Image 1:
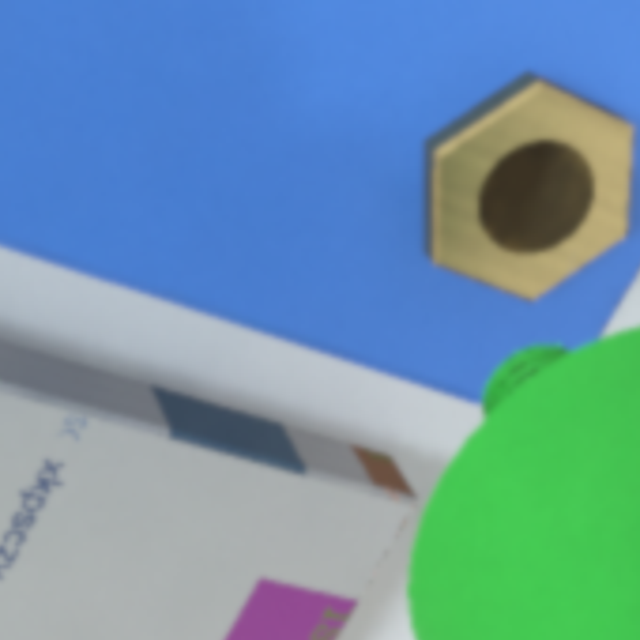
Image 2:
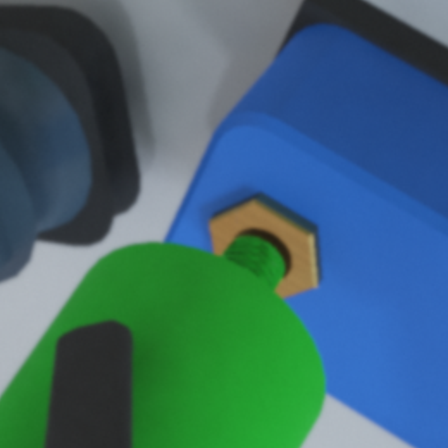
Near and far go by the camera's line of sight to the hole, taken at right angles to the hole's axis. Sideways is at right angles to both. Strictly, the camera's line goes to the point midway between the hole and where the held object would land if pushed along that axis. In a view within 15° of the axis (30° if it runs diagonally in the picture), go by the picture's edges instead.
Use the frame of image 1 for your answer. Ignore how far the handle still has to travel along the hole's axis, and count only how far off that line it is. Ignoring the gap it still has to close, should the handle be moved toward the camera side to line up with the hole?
Yes
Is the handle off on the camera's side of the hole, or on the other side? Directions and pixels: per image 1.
the other side
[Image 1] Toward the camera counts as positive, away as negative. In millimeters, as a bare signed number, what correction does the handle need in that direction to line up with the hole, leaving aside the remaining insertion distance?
3.7
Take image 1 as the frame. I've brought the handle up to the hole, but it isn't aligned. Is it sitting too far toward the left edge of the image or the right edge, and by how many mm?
The left edge, 8.9 mm
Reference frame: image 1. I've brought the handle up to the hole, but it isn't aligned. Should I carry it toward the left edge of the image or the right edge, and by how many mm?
The right edge, 8.9 mm
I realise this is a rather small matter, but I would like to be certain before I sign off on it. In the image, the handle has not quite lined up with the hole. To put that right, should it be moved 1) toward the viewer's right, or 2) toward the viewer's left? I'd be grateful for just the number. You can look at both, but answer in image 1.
1
